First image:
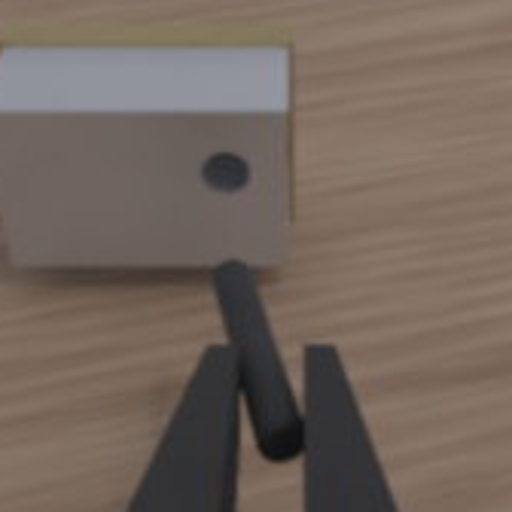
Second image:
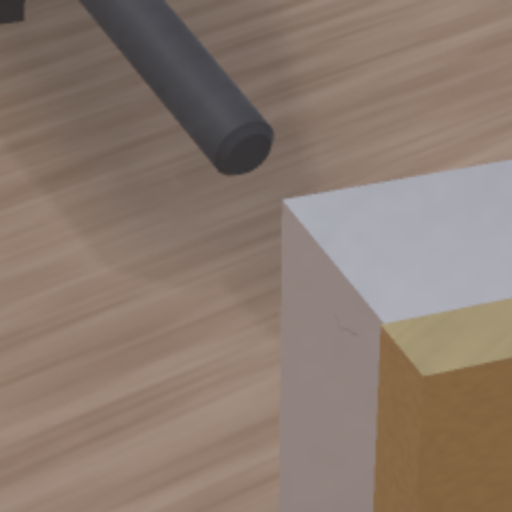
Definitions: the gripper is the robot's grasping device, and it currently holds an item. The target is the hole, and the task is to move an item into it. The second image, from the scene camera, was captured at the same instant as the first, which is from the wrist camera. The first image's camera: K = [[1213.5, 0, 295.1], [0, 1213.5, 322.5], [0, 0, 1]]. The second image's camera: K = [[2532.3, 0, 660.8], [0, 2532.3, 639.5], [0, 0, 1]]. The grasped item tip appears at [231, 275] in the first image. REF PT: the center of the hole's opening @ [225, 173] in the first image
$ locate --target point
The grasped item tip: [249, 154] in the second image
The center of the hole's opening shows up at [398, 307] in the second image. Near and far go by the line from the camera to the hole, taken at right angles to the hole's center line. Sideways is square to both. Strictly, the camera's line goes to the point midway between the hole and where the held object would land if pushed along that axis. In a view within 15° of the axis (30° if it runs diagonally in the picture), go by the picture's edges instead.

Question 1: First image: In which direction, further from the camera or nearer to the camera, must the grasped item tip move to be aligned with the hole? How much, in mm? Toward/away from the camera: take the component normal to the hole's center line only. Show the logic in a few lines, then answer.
The first image: tip at [231, 275], hole at [225, 173]
The second image: tip at [249, 154], hole at [398, 307]
Let g be the gap along the axis, d the offset away from the first image's camera, and s the offset to the right in the first image
s ≈ 1.9 mm
In the first image it looks 14.6 mm out along the axis: 0.58 g + 0.82 d - 0.01 s = 14.6
In the second image it looks 18.0 mm out along the axis: 0.65 g - 0.66 d + 0.38 s = 18.0
Solving: g = 26.0 mm, d = -0.6 mm
So: 0.6 mm further

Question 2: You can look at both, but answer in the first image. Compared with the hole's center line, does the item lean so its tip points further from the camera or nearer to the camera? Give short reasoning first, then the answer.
Tip at [231, 275]
30 mm back along its center line: [262, 378]
If it were straight, that would be at [221, 429]
The difference has a component of 44.8 px nearer to the camera
At about 5.6 px/mm, that's 44.8 / 5.6 = 8.0 mm
Its rear end leans asin(8.0 / 30) = 15° that way, so its tip points further from the camera
So: Further

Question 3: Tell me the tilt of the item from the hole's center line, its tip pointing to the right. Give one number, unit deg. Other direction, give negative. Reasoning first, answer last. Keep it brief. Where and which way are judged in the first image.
Tip at [231, 275]
30 mm back along its center line: [262, 378]
If it were straight, that would be at [221, 429]
The difference has a component of 36.9 px to the right
At about 8.05 px/mm, that's 36.9 / 8.05 = 4.6 mm
Its rear end leans asin(4.6 / 30) = 9° that way, so its tip points to the left
So: -9

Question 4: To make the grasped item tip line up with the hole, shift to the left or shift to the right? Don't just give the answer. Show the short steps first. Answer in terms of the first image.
Tip at [231, 275], hole at [225, 173]
Gap along the axis ≈ 26.1 mm
Pushed straight in, it lands at [237, 171]
Its miss has a component of 11.7 px to the right
Scale that way ≈ 6.25 px/mm
Offset = 11.7 / 6.25 = 1.9 mm
So: Left
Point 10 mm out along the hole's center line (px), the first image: [222, 211]
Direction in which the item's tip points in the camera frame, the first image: [-0.18, -0.45, 0.87]
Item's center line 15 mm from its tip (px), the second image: [158, 44]
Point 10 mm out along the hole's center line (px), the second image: [346, 246]
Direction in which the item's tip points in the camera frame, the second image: [0.59, 0.71, -0.38]
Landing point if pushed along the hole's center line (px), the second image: [376, 307]
